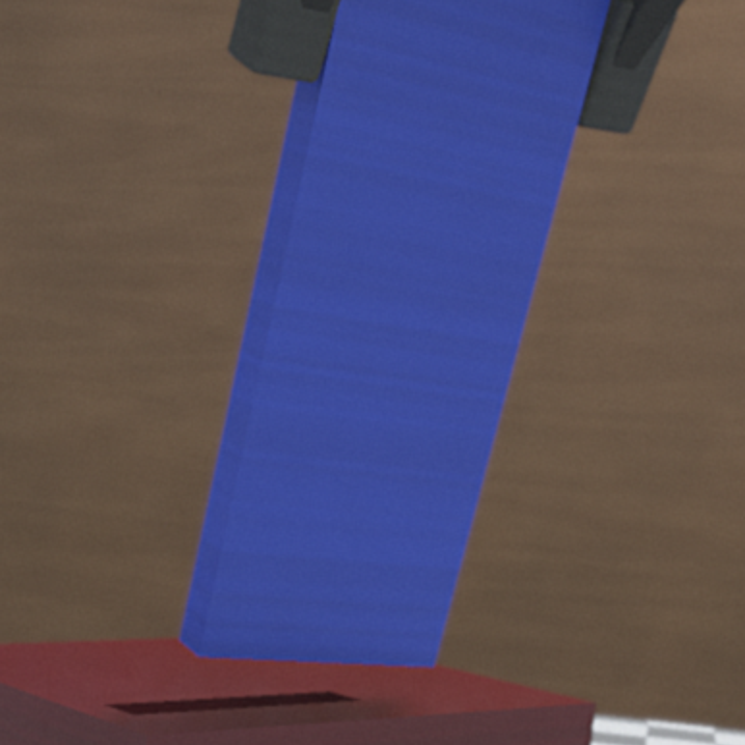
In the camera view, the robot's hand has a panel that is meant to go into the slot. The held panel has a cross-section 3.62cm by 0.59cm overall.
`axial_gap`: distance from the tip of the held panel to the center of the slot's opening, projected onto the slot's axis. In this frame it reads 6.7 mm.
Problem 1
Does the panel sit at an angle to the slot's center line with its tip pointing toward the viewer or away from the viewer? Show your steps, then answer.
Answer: If it were straight, the panel would be seen about 82° from end-on
It's seen about 74° from end-on
Its top leans 82 - 74 = 8° toward the viewer, so its tip points away from the viewer
Final answer: Away
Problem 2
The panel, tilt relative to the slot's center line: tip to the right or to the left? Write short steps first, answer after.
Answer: Tip at (309, 655)
50 mm back along its center line: (400, 272)
If it were straight, that would be at (341, 265)
The difference has a component of 57.5 px to the right
At about 8.06 px/mm, that's 57.5 / 8.06 = 7.1 mm
Its top leans asin(7.1 / 50) = 8° that way, so its tip points to the left
Final answer: Left
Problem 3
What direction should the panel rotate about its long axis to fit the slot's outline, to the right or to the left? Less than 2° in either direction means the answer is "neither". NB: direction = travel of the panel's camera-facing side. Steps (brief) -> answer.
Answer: Across its tip, its midline runs from (188, 649) to (422, 660)
Matched to the slot, that would run from (198, 656) to (410, 653)
So it's rolled about 8° to the left
Final answer: Right
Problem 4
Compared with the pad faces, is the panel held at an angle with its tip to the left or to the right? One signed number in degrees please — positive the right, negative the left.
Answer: -3
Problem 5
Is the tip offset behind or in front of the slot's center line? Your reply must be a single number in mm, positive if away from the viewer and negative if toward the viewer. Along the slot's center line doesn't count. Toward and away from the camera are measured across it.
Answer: +2.0
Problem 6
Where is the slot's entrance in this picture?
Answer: (237, 702)
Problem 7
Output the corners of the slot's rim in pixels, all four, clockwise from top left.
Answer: (103, 704), (329, 691), (362, 700), (133, 715)
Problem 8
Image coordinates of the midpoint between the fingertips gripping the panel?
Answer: (438, 95)
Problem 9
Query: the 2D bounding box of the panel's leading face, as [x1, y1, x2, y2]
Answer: [178, 641, 433, 667]
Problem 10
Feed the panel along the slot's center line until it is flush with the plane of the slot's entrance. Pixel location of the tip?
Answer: (305, 705)
